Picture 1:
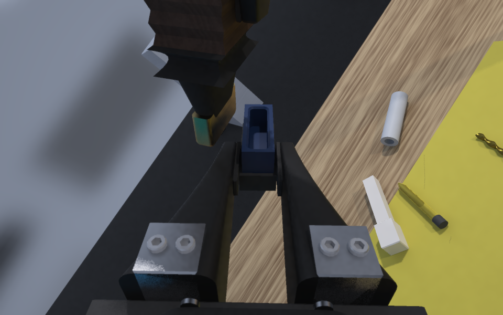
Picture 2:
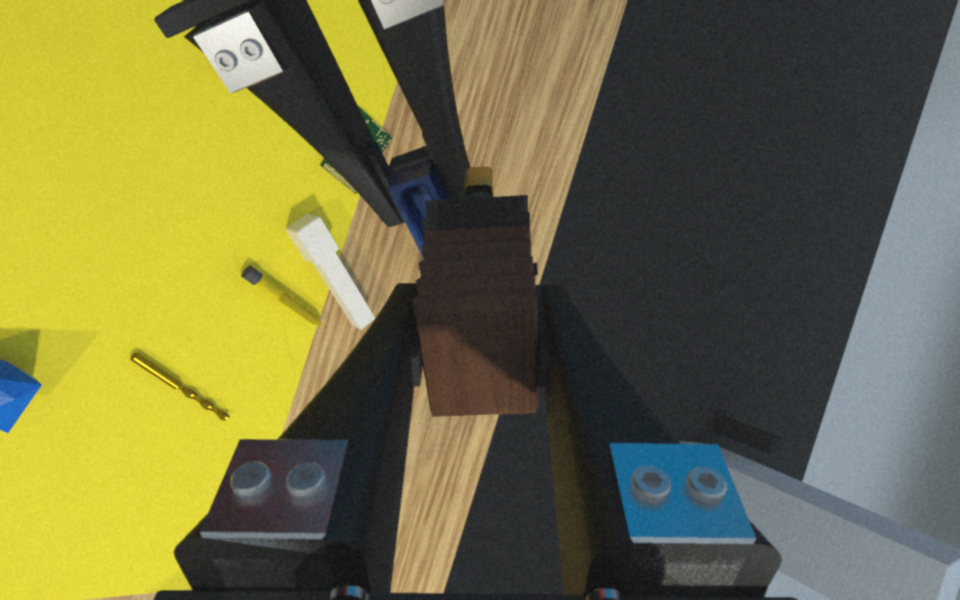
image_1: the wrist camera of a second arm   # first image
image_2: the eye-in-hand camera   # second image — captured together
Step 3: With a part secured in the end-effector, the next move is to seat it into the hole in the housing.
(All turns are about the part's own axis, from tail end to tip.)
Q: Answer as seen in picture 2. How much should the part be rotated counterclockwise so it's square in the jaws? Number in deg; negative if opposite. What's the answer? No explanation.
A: -4.3
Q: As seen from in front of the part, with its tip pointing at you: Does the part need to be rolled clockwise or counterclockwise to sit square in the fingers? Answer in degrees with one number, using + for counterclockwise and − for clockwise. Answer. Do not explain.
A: +4.3
